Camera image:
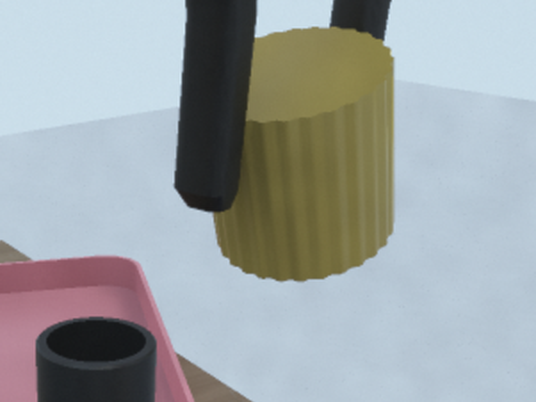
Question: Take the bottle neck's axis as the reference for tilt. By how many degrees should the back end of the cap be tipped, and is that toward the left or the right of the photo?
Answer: 11°, toward the right.
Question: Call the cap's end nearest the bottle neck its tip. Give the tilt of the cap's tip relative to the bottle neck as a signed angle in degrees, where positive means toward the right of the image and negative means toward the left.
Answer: +11°
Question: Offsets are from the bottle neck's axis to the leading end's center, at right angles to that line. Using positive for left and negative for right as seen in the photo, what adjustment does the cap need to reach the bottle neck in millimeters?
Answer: +22.0 mm
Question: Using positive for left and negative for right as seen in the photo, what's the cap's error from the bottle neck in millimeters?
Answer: -22.0 mm
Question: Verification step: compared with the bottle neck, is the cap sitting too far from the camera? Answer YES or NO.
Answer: YES
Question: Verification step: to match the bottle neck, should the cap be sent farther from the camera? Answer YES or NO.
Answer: NO
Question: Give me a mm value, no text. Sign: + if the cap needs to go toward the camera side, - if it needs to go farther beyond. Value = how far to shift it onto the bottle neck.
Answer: 18.4
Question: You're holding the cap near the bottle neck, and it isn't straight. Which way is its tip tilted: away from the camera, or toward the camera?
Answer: away
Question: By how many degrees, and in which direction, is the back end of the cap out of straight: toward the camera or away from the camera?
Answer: 17°, toward the camera
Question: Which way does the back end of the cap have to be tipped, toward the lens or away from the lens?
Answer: Away from the lens
